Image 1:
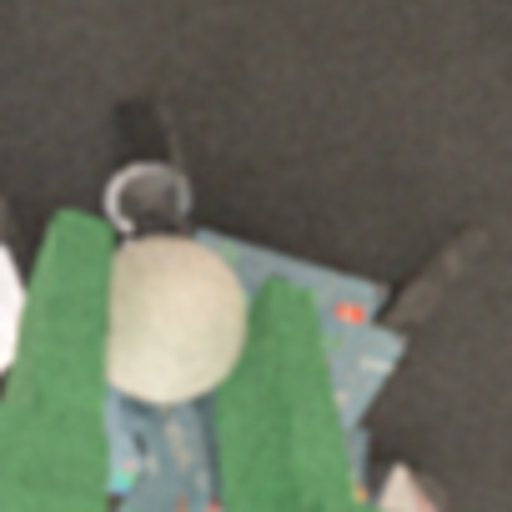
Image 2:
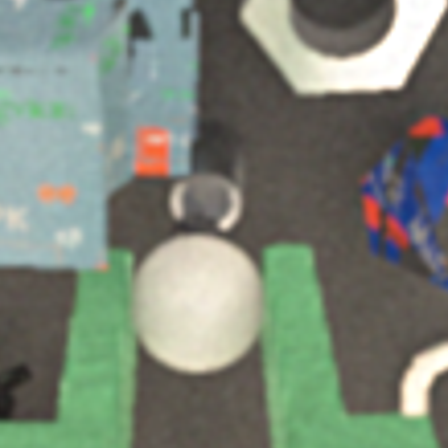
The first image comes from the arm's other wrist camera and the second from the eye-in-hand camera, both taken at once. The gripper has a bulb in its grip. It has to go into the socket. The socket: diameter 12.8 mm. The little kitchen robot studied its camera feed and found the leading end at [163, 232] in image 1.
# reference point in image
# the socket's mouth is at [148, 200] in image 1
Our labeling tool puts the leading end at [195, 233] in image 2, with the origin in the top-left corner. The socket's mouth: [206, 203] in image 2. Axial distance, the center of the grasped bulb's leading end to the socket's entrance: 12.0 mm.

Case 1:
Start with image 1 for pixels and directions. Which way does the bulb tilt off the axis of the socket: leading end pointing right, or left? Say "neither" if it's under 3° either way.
Right
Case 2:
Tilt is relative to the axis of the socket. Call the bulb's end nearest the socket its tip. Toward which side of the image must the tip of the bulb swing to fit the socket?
Left
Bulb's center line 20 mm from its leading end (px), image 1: [164, 294]
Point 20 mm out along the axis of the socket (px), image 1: [157, 258]
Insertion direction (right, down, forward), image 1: [-0.13, -0.51, 0.85]
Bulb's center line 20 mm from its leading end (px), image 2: [197, 283]
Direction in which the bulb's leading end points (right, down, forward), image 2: [-0.05, -0.50, 0.87]
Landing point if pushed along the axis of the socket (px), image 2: [199, 206]
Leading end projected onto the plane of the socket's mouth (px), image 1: [157, 199]
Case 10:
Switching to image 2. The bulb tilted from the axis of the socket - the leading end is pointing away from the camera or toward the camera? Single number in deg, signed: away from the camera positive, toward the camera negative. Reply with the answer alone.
1
